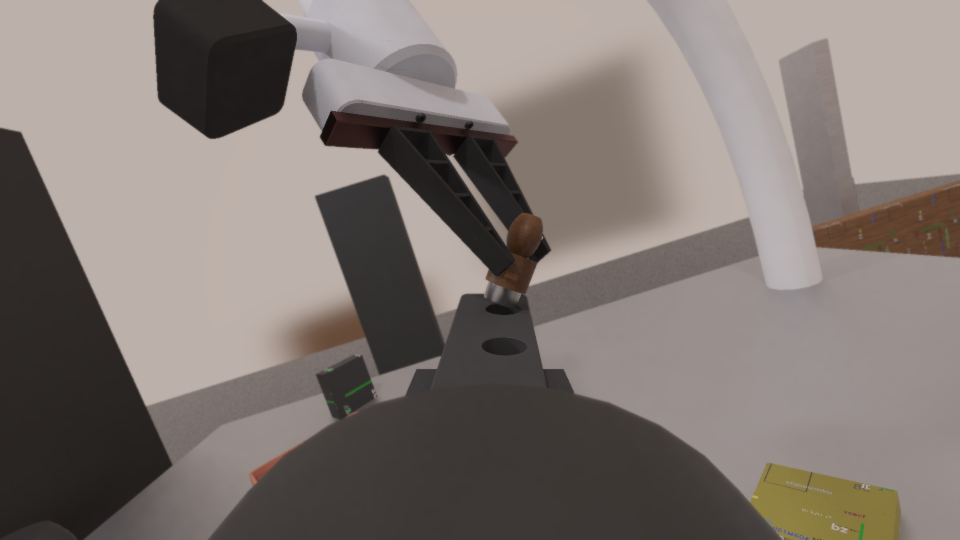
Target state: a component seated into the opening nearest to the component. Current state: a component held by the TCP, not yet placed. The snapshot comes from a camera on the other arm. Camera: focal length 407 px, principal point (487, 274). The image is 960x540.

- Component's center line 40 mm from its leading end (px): (530, 220)
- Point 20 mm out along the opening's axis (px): (503, 266)
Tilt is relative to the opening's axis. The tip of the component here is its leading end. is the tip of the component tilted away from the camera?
no
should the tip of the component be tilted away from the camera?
yes
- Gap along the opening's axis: 3.0 mm
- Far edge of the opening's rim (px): (503, 303)
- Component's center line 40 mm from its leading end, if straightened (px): (499, 215)
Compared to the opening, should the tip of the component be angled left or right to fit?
Right.
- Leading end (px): (499, 302)
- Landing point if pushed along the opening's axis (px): (499, 308)
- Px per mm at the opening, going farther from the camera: 0.7
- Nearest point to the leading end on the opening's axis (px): (503, 302)
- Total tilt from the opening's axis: 22 deg
